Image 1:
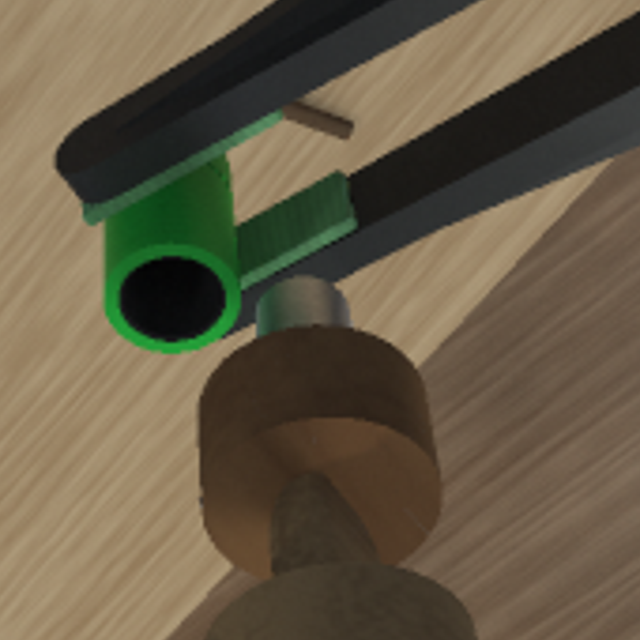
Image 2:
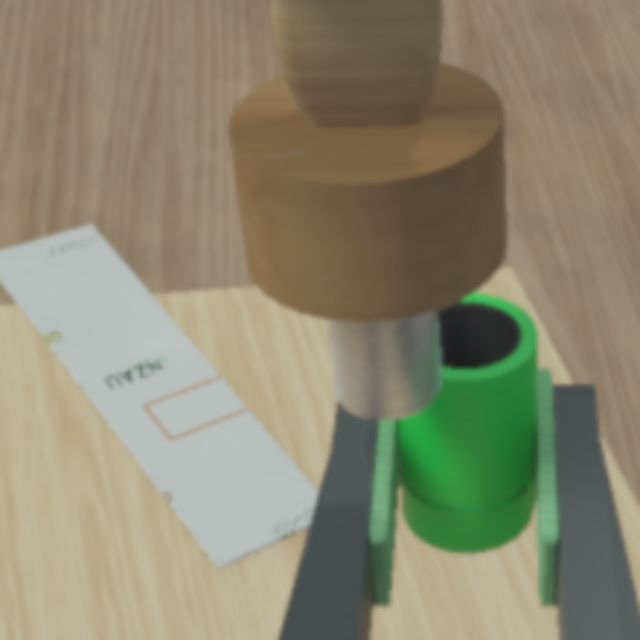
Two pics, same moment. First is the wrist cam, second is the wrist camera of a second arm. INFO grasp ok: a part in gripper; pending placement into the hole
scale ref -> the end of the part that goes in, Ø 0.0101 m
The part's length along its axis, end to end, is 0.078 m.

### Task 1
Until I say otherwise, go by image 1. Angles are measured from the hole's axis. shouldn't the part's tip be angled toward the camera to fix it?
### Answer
no
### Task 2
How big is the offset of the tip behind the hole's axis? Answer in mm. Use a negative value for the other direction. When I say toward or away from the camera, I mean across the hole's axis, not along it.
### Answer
0.9
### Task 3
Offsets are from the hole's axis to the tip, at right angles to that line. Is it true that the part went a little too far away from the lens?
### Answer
Yes
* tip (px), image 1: (302, 312)
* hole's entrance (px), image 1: (172, 299)
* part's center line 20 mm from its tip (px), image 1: (316, 441)
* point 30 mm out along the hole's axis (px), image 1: (180, 492)
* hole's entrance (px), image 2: (466, 334)
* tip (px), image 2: (388, 387)
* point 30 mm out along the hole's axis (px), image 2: (462, 70)
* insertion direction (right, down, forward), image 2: [0.00, 0.86, 0.52]
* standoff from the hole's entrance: 2.6 mm
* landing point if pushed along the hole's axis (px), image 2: (389, 409)
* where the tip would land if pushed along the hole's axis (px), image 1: (300, 297)
